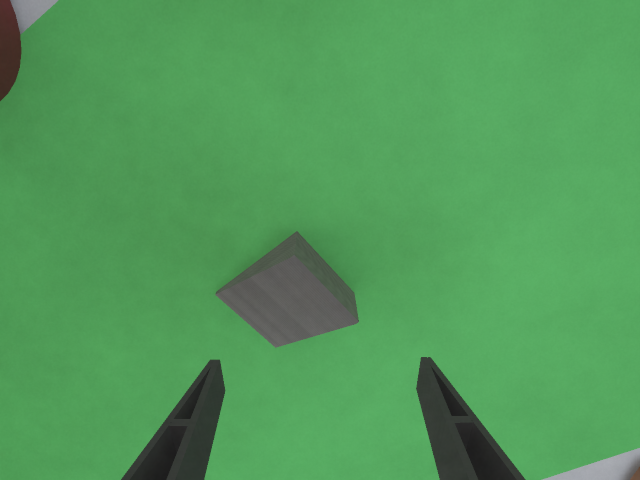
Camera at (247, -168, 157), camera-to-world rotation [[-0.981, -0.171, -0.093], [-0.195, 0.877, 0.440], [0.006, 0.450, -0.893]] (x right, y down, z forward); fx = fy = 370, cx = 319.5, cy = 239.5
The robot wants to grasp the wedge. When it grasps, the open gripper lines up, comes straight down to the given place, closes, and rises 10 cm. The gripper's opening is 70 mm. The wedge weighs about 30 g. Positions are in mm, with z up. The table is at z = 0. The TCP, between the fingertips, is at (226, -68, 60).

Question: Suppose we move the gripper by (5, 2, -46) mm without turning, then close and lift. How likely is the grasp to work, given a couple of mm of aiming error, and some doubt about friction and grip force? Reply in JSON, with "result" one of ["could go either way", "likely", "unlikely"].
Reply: {"result": "unlikely"}

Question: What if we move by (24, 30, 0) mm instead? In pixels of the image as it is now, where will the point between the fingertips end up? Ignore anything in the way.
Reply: (245, 421)

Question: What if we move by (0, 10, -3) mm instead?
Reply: (315, 387)

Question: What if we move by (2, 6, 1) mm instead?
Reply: (311, 388)

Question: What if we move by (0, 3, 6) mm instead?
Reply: (318, 395)

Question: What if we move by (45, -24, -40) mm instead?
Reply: (223, 242)

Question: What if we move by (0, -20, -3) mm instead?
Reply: (332, 324)

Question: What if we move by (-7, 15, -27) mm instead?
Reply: (328, 354)

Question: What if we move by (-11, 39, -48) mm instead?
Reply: (325, 359)
